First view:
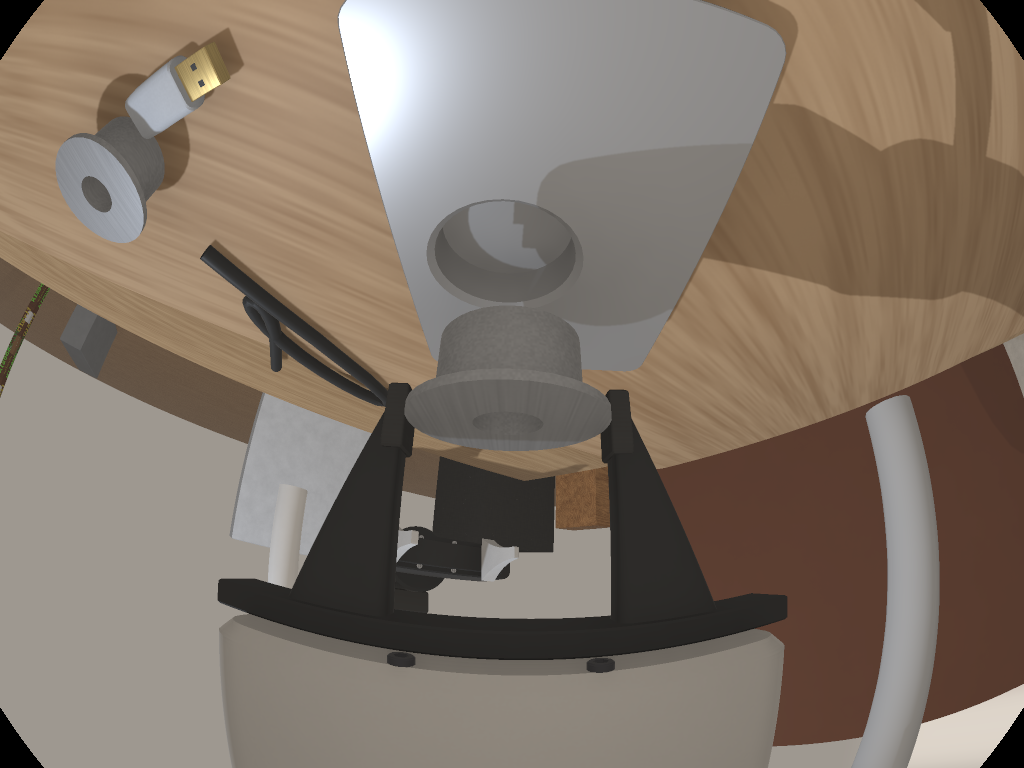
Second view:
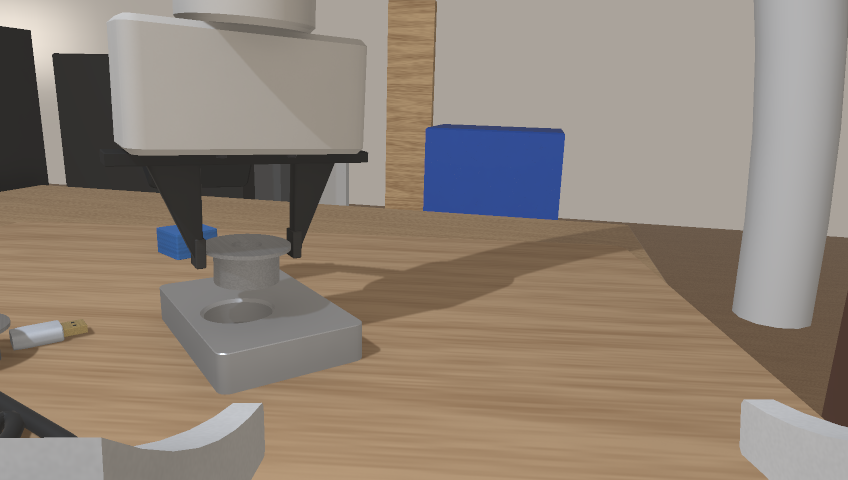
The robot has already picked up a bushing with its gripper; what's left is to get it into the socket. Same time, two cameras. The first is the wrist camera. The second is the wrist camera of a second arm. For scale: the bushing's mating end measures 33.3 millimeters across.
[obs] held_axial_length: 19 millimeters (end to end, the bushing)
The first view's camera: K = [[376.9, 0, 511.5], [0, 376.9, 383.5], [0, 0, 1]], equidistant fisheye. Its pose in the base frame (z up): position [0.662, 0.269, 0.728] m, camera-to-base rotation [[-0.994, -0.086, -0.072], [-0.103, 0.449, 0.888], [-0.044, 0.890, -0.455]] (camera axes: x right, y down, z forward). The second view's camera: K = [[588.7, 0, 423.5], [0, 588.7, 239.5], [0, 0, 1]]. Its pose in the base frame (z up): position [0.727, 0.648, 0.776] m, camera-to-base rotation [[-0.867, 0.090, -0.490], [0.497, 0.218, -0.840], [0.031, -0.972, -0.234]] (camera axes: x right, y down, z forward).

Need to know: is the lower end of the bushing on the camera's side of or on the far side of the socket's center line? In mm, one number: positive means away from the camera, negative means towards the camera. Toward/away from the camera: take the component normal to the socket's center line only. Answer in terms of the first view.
9
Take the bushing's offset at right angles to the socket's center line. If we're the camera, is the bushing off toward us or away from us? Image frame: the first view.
away from us
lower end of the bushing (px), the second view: [247, 279]
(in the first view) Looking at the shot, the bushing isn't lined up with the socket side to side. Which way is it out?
Right
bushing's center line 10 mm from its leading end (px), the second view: [246, 261]
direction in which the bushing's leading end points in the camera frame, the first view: [0.02, -0.90, 0.43]
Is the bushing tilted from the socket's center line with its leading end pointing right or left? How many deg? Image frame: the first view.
1° left
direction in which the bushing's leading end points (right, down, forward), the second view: [-0.07, 0.97, 0.25]
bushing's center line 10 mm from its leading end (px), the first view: [509, 385]
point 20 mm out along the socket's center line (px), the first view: [499, 327]
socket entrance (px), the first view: [504, 263]
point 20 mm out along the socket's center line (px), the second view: [236, 275]
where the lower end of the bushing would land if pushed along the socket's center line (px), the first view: [513, 287]
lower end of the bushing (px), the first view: [510, 347]
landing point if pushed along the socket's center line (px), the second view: [248, 314]
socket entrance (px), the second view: [238, 310]
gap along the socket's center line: 19 mm
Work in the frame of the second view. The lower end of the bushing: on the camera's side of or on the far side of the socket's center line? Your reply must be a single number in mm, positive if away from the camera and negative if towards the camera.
-8
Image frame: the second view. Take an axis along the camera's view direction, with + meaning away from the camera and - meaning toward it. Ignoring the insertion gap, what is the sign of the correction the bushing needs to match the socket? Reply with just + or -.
+
